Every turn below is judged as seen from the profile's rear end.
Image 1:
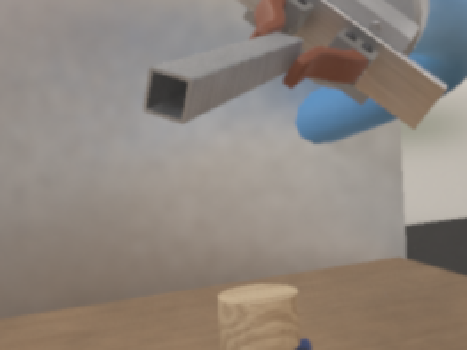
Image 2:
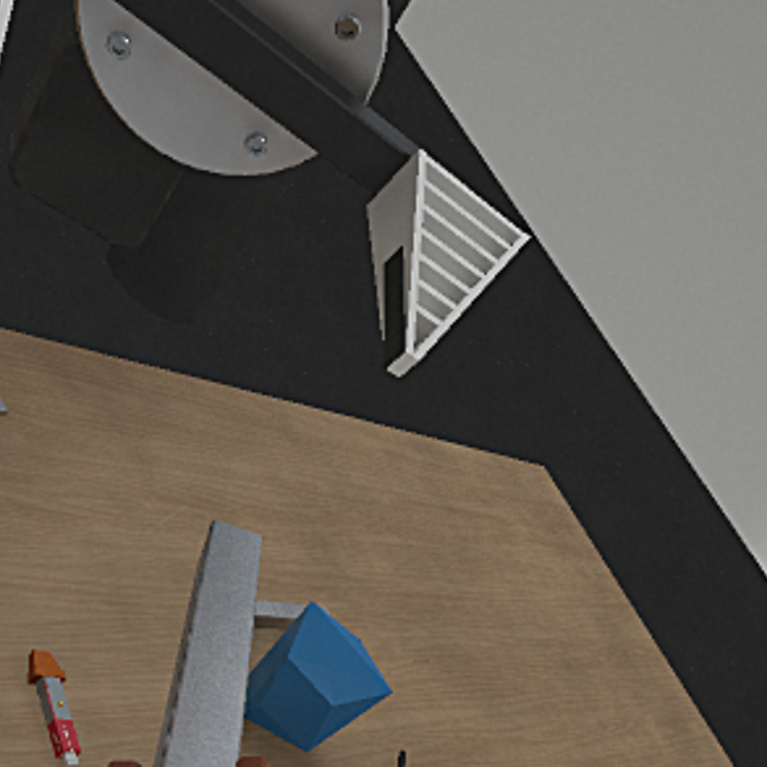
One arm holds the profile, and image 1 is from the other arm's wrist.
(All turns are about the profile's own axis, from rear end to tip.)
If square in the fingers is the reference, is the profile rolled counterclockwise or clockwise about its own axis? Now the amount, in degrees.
clockwise, 21.4°
